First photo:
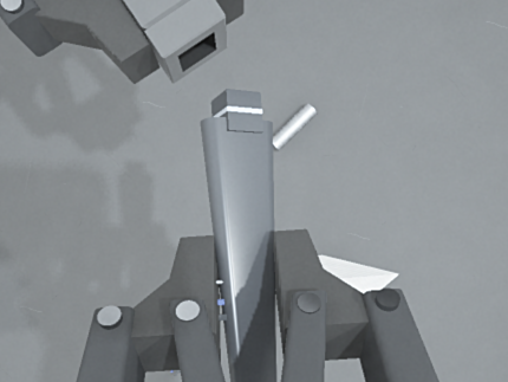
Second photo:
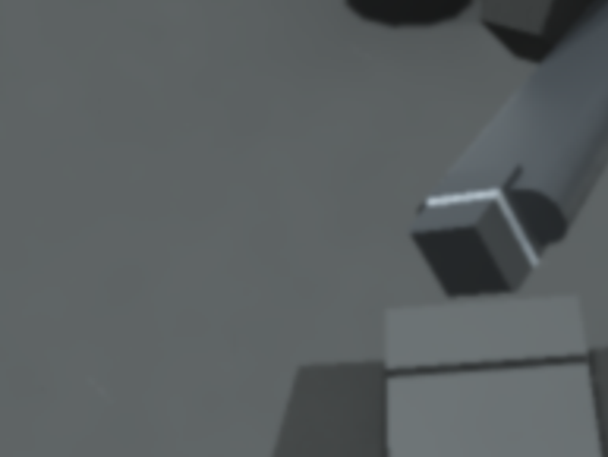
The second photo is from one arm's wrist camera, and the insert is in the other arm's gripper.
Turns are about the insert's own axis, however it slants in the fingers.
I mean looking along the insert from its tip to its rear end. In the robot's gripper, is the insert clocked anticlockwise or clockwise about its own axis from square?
anticlockwise
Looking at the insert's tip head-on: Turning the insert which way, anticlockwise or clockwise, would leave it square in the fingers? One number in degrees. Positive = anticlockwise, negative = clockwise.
-27
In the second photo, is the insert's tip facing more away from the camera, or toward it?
toward
